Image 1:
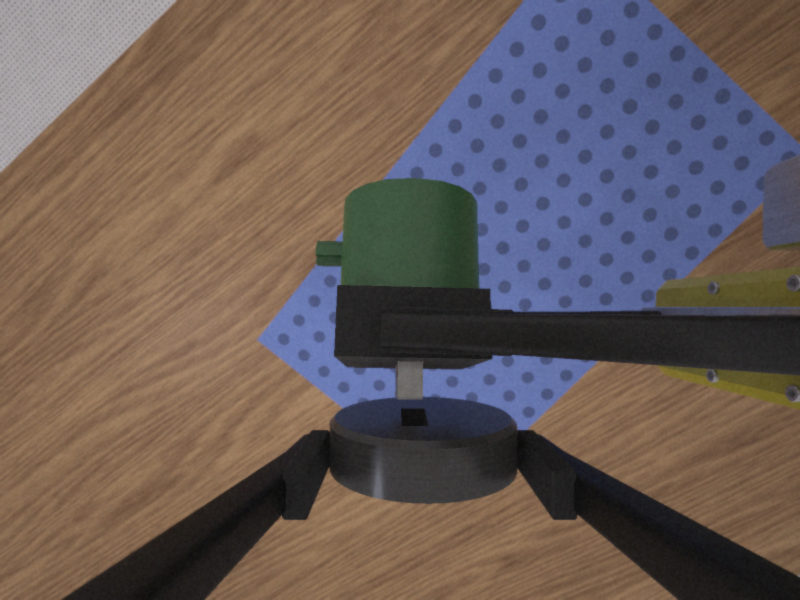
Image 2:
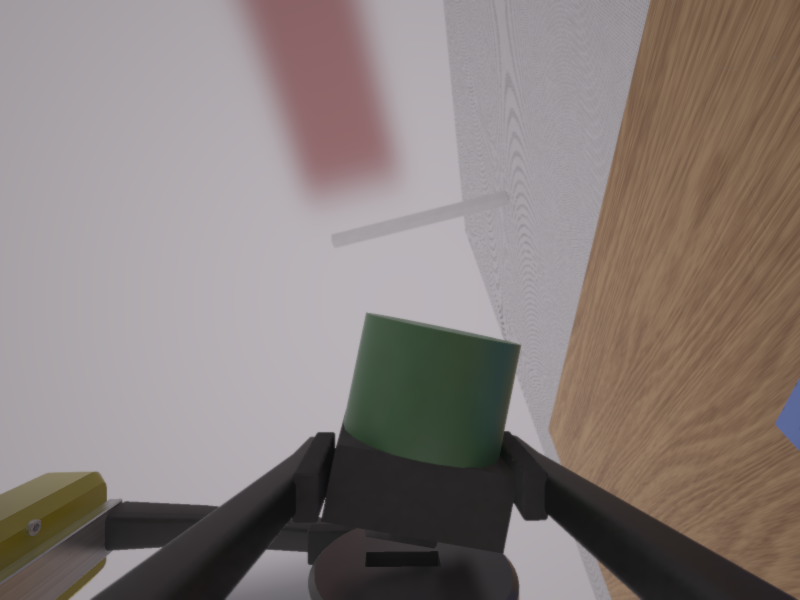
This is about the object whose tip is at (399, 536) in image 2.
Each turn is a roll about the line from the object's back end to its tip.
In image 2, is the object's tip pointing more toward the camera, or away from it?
Away
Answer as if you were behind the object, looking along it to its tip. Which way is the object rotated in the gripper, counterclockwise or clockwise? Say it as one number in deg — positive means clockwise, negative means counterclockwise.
-2
